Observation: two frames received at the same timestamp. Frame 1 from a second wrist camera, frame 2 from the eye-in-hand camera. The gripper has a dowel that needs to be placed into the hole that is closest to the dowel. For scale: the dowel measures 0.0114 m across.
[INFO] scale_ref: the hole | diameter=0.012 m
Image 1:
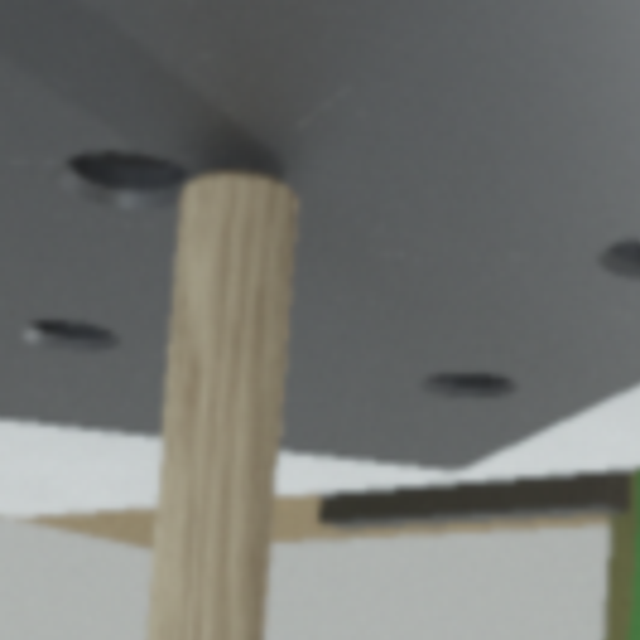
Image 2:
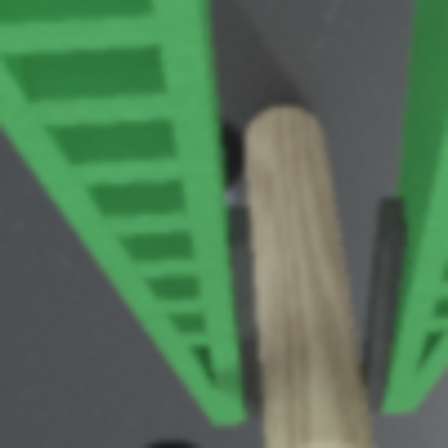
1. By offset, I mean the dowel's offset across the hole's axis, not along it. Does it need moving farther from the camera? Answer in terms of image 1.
Yes.
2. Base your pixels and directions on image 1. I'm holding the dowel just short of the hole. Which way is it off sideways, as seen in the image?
Right.
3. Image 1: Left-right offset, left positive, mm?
-11 mm
